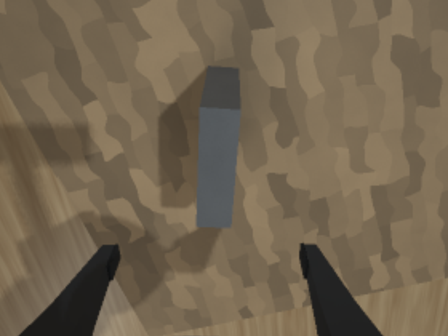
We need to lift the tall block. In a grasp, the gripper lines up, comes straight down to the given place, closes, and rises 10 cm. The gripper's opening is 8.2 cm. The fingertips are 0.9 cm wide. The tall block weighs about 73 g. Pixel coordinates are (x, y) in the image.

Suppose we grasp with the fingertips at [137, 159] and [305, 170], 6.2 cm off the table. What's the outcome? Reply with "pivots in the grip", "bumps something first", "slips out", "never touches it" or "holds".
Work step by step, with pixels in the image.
Way in: clear.
The fingers overlap it by 0.4 cm from their tips.
Width at the pads: 1.8 cm
Once gripped, the pads press on it head-on.
Weight: about 73 g
Center of mass: [218, 142], 0.3 cm horizontally from the middle of where it's gripped
The pads can hold that.
Answer: holds
